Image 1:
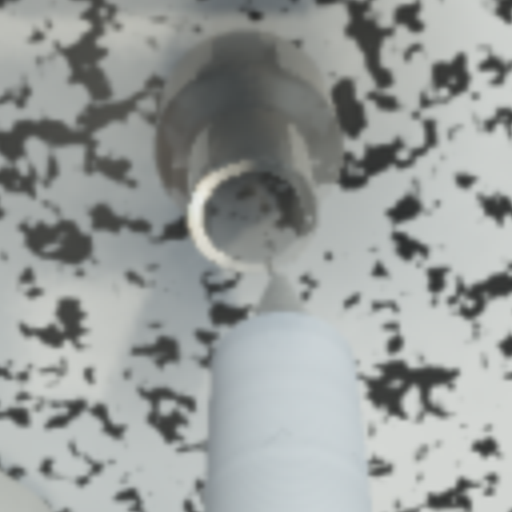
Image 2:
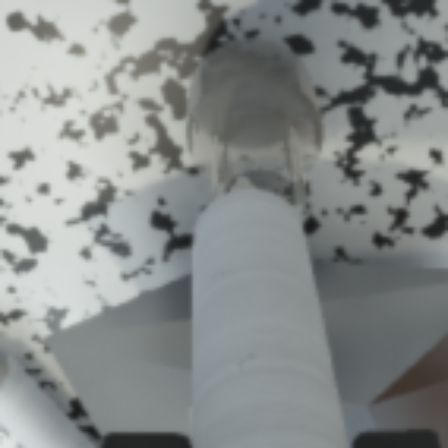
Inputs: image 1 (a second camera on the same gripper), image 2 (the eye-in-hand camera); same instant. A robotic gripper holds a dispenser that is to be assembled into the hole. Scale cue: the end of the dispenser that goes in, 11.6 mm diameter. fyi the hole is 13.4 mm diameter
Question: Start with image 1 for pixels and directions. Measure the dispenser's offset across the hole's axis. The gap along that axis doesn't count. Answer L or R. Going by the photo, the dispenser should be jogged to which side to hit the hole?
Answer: L
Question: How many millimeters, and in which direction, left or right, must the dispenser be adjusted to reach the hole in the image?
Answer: 2.8 mm, left
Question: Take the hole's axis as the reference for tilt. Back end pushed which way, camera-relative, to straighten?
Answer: Toward the camera.
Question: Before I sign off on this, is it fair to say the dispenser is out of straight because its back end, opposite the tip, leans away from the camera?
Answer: Yes
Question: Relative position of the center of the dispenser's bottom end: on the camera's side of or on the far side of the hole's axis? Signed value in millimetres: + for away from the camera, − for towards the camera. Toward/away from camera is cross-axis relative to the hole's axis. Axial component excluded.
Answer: 7.2
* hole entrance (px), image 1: (252, 217)
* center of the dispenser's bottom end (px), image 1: (279, 280)
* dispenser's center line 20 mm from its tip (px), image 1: (283, 381)
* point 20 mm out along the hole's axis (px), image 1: (257, 294)
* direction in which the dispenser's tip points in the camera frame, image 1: [0.03, -0.69, 0.73]
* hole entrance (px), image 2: (260, 200)
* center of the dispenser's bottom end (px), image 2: (242, 182)
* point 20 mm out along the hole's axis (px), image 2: (265, 271)
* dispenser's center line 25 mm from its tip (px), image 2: (251, 263)
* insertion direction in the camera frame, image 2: [0.01, -0.61, 0.79]
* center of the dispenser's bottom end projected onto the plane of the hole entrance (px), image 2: (241, 168)
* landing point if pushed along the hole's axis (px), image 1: (277, 263)
